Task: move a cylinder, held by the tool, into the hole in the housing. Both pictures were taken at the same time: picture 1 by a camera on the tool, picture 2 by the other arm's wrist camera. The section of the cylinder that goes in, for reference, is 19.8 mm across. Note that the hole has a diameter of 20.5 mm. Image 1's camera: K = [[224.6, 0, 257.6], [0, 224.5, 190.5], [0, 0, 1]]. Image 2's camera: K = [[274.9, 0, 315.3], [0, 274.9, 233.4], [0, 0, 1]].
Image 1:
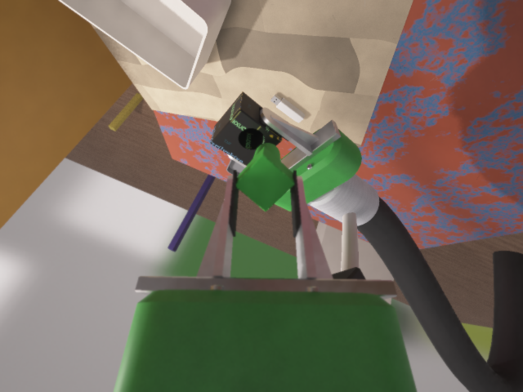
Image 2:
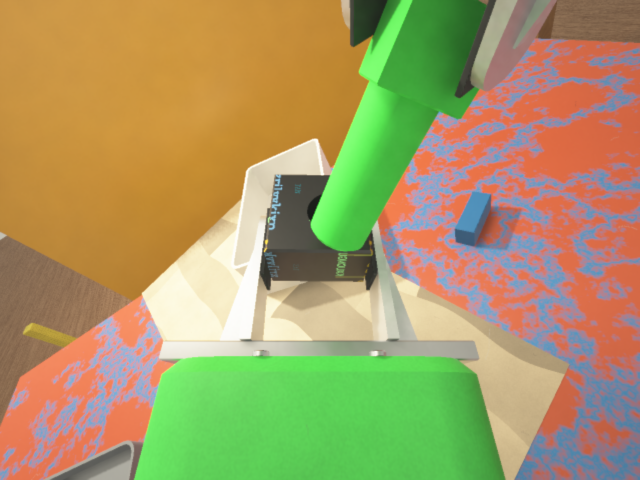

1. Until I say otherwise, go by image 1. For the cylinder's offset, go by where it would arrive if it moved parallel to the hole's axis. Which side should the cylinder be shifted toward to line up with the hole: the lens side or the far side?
the lens side

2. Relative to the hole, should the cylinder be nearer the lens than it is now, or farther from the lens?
Nearer

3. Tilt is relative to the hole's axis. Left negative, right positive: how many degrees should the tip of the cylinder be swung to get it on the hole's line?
-3°

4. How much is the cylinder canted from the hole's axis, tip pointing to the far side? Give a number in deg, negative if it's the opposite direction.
28

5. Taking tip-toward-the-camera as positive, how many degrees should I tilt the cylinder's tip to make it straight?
28 degrees
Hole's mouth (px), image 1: [251, 139]
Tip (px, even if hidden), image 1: [267, 155]
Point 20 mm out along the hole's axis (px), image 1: [250, 156]
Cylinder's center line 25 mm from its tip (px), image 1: [266, 163]
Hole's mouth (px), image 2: [332, 211]
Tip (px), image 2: [335, 236]
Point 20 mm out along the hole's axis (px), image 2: [334, 174]
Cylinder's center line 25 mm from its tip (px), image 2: [366, 173]
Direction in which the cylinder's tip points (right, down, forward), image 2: [-0.34, 0.77, 0.54]
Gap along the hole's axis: 6.0 mm
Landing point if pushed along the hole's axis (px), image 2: [334, 245]
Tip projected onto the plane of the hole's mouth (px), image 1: [267, 150]
